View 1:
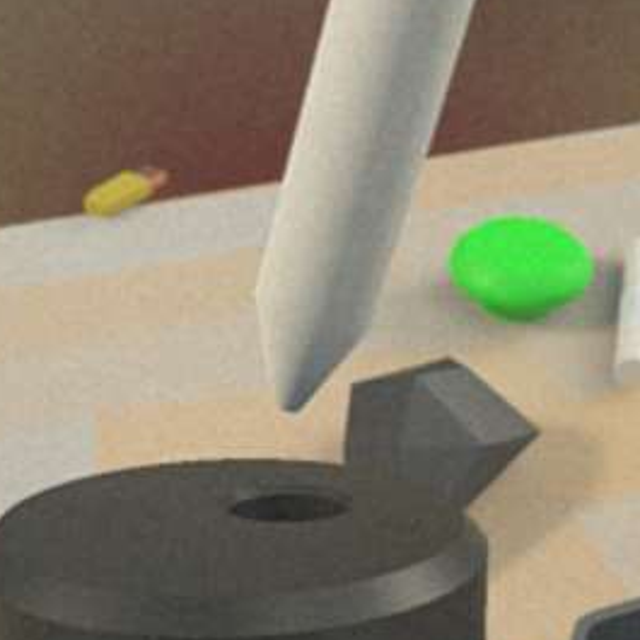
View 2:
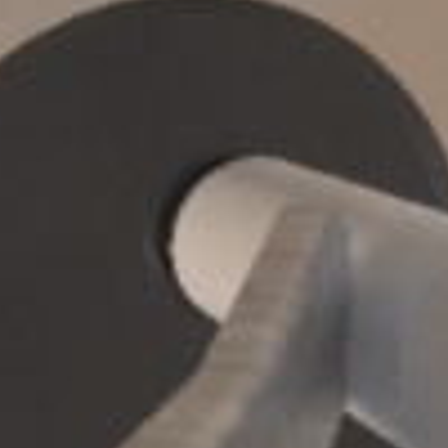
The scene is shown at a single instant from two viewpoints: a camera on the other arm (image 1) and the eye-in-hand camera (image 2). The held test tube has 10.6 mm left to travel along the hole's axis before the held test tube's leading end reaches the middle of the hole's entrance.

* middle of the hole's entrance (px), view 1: [287, 502]
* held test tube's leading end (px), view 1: [286, 406]
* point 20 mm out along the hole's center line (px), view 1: [286, 317]
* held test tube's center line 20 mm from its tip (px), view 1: [337, 227]
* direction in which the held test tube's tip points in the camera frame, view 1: [-0.27, 0.89, 0.36]
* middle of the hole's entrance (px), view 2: [229, 229]
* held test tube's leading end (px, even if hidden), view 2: [220, 223]
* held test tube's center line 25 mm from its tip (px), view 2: [300, 262]
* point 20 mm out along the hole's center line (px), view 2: [212, 218]
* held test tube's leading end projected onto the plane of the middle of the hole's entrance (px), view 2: [229, 228]
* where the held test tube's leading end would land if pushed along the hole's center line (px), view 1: [287, 502]

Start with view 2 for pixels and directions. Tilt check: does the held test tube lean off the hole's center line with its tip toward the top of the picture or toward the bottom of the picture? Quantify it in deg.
9 deg up

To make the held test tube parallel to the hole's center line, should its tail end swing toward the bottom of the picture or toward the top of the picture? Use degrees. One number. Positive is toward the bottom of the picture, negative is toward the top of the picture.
-9

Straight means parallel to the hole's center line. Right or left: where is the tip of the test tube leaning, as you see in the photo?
left

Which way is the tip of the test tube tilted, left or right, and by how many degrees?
Left, 18 degrees
